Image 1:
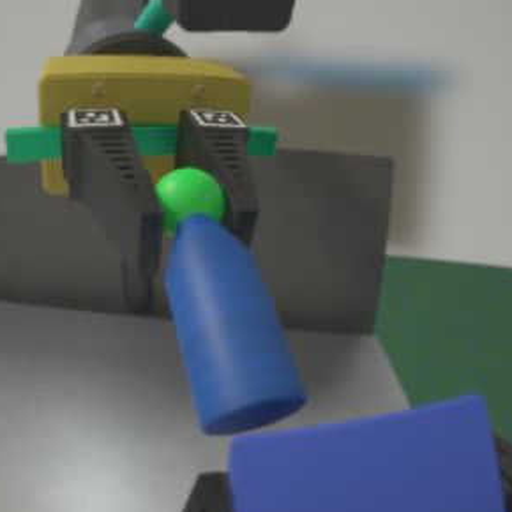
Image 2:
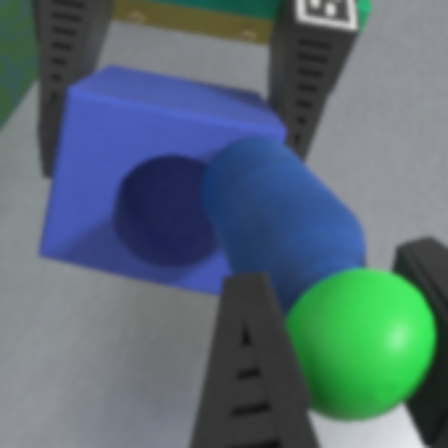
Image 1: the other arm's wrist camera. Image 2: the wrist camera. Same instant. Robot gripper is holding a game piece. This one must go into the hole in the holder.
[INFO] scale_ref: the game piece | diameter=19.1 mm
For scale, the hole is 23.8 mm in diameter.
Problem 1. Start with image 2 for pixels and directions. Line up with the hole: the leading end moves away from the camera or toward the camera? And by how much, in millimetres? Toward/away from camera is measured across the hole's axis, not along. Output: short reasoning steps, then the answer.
Image 2: leading end at (251, 184), hole at (171, 213)
Image 1: leading end at (256, 419), hole at (320, 440)
Let g be the gap along the axis, d the offset away from image 2's camera, and s the offset to the right in image 2
s ≈ 15.3 mm
In image 2 it looks -7.0 mm out along the axis: 0.33 g + 0.93 d - 0.19 s = -7.0
In image 1 it looks 5.4 mm out along the axis: 0.99 g - 0.1 d + 0.06 s = 5.4
Solving: g = 3.9 mm, d = -5.8 mm
=> 5.8 mm away

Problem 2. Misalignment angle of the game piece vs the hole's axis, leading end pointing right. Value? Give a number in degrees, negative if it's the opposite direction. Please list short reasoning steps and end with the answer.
Leading end at (251, 184)
50 mm back along its center line: (350, 334)
If it were straight, that would be at (284, 312)
The difference has a component of 69.3 px right
At about 9.01 px/mm, that's 69.3 / 9.01 = 7.7 mm
Its rear end leans asin(7.7 / 50) = 9° that way, so its leading end points left
=> -9

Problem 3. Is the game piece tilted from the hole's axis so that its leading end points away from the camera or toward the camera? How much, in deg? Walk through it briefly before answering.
Leading end at (251, 184)
50 mm back along its center line: (350, 334)
If it were straight, that would be at (284, 312)
The difference has a component of 33.9 px away from the camera
At about 7.78 px/mm, that's 33.9 / 7.78 = 4.4 mm
Its rear end leans asin(4.4 / 50) = 5° that way, so its leading end points toward the camera
=> 5° toward
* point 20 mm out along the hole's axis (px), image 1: (305, 346)
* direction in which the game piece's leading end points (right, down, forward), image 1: [0.21, 0.80, -0.56]
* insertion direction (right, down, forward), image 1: [0.04, 0.85, -0.52]
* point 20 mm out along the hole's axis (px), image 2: (165, 251)
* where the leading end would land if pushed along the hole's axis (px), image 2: (249, 179)
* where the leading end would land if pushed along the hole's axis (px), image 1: (258, 441)

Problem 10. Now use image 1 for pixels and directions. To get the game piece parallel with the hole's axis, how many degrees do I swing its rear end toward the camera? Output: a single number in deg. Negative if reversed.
1
